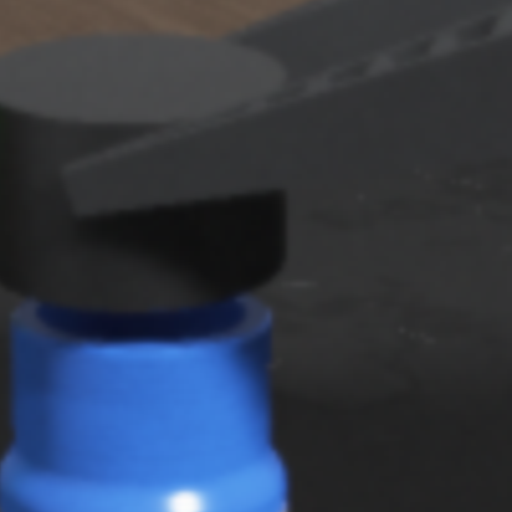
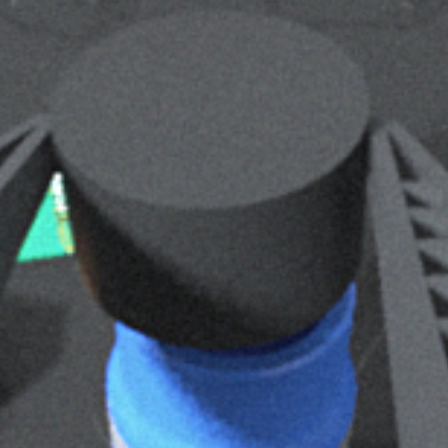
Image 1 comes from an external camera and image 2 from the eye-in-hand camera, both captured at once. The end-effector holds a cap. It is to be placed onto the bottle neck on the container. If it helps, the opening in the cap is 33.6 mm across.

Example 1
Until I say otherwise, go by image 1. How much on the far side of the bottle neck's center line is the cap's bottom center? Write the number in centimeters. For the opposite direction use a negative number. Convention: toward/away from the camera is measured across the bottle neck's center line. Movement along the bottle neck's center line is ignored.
-0.2
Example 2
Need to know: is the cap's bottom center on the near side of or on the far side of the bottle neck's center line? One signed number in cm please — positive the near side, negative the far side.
+0.2
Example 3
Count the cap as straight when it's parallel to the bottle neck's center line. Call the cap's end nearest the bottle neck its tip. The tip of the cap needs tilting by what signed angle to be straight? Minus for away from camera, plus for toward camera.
+4°
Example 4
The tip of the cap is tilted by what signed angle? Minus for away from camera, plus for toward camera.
-4°
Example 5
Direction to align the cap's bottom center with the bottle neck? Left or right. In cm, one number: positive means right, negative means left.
+0.1
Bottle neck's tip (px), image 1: [141, 311]
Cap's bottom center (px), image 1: [135, 259]
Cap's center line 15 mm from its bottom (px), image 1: [133, 145]
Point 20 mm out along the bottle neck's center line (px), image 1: [142, 157]
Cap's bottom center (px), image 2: [218, 240]
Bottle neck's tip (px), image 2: [235, 281]
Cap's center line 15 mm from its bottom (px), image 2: [212, 154]
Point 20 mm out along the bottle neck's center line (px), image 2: [239, 172]
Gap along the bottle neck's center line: 0.7 cm
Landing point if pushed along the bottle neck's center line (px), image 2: [217, 278]
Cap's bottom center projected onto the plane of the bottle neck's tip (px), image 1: [135, 316]
